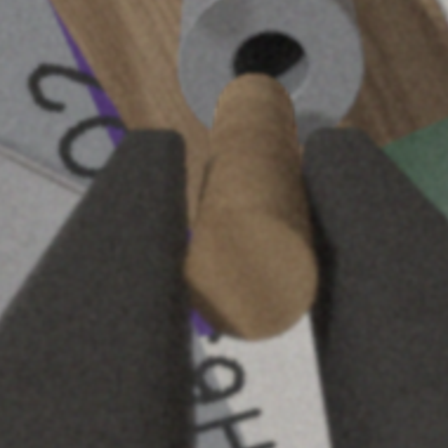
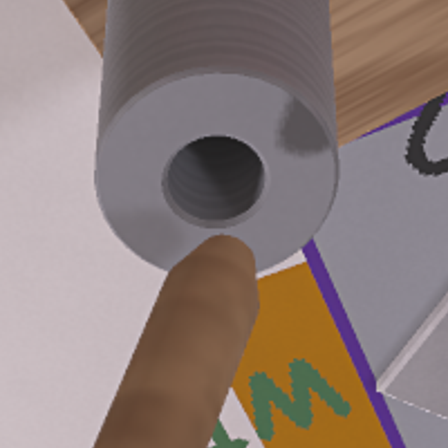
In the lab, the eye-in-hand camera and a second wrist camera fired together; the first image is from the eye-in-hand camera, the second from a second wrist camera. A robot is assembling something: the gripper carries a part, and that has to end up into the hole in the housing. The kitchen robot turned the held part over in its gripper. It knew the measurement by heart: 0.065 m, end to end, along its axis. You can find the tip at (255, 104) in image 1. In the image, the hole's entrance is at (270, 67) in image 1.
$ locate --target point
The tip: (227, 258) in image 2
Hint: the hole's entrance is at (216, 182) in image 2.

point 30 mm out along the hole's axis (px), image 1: (279, 194)
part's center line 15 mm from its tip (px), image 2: (178, 378)
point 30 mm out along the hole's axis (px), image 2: (214, 420)

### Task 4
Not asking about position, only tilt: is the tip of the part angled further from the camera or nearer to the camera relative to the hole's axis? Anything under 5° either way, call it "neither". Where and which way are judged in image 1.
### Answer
further
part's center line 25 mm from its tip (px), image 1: (253, 151)

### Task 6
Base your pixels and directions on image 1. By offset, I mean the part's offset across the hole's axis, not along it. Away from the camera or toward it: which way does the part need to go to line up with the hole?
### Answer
toward

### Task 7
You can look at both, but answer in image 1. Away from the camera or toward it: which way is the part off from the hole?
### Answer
away
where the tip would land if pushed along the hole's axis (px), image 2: (227, 201)
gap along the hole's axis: 8 mm

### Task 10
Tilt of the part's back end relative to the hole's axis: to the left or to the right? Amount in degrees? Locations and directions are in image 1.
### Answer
0.4° left
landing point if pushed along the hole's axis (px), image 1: (253, 75)

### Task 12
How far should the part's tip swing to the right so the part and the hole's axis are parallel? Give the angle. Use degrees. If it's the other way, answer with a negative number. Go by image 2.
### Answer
-15.3

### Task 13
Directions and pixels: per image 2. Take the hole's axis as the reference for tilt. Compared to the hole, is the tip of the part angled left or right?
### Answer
Right.

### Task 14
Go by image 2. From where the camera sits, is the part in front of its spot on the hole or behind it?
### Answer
behind

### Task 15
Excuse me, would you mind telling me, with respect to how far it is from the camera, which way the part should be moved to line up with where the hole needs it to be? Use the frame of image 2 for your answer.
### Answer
Nearer the camera
